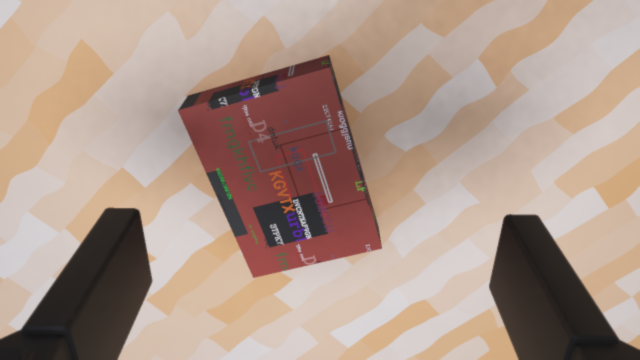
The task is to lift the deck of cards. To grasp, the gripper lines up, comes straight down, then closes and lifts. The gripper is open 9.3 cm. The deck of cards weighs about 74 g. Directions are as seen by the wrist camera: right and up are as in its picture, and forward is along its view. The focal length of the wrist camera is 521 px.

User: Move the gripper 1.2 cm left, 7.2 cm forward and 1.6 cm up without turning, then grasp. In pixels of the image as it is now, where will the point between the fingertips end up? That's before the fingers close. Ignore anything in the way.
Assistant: [291, 186]

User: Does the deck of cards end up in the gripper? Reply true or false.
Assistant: false
